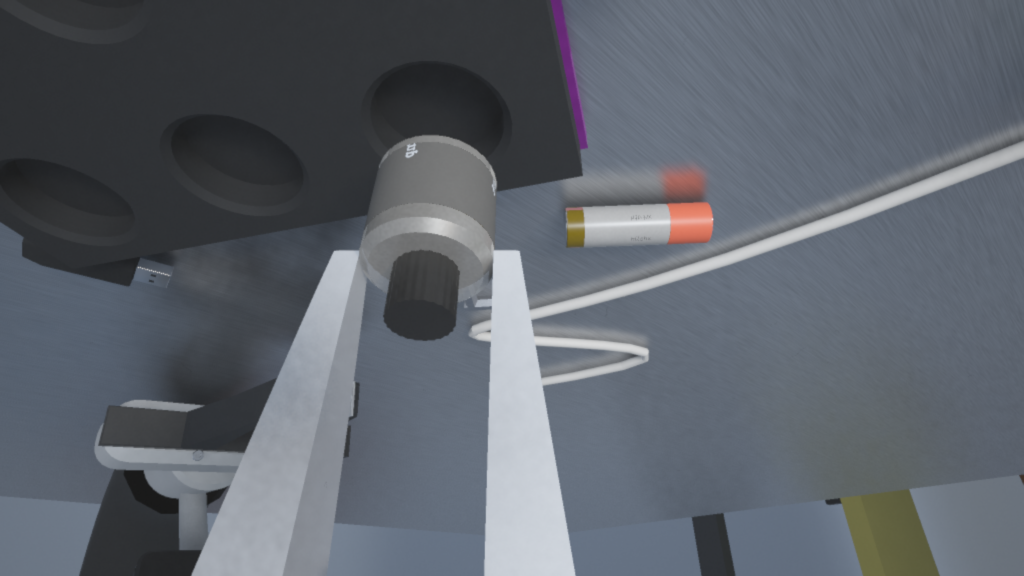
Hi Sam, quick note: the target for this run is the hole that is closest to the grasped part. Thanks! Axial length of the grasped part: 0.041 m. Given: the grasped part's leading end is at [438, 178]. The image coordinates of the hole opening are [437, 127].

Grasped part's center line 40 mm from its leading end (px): [420, 318]
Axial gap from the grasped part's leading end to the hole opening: 16.5 mm
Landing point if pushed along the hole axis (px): [443, 131]
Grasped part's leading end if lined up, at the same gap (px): [432, 175]
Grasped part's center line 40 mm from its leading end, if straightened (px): [423, 327]
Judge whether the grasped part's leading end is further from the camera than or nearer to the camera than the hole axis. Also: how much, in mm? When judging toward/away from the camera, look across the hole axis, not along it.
Further, 0.8 mm
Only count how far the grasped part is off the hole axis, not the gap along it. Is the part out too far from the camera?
Yes
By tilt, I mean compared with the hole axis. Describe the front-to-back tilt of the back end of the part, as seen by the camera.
Leaning toward the camera
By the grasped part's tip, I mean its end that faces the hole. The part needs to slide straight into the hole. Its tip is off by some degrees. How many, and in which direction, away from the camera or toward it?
4.3 degrees, away from the camera.
